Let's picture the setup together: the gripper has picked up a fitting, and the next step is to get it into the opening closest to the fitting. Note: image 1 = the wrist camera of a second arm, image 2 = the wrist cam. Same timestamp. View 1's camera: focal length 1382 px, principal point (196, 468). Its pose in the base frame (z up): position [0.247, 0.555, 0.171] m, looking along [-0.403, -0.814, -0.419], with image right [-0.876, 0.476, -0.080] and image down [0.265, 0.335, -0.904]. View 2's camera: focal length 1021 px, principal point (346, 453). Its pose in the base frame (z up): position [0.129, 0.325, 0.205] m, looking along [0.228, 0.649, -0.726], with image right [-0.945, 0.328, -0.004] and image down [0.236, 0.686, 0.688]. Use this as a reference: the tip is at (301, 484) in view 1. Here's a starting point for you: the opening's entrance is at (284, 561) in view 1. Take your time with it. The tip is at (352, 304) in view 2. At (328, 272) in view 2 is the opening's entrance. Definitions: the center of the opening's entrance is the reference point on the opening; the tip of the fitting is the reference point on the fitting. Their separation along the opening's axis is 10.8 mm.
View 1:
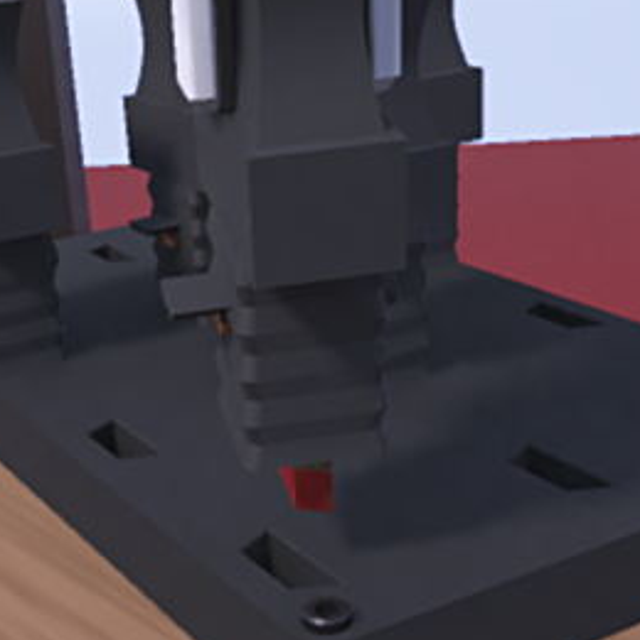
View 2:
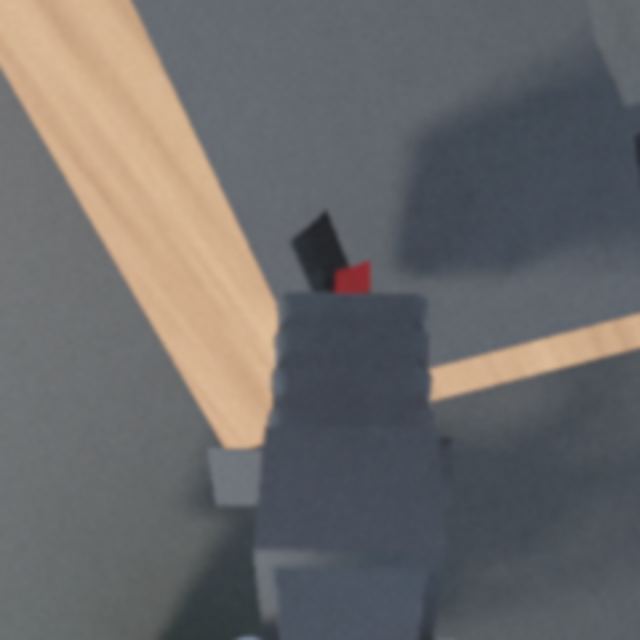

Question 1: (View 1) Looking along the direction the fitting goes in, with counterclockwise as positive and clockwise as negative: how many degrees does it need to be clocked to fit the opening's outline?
19°
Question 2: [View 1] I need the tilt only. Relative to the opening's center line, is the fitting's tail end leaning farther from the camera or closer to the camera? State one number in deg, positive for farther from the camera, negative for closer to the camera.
-7
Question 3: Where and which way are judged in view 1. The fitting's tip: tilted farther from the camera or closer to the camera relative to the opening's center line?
farther
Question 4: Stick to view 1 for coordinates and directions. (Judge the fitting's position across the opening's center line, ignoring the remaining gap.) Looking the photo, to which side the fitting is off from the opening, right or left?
Right
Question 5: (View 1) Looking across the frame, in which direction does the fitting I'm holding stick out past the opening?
To the right.
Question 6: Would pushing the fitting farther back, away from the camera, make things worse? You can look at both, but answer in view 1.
Yes
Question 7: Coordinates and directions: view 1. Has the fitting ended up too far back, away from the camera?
Yes
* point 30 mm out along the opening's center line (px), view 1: (272, 365)
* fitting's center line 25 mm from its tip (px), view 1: (296, 324)
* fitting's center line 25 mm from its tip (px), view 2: (350, 439)
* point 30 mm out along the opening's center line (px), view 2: (325, 403)
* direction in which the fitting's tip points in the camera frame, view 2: [0.01, -0.77, 0.64]
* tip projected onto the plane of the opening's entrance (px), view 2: (352, 262)
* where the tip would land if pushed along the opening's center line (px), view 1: (305, 551)
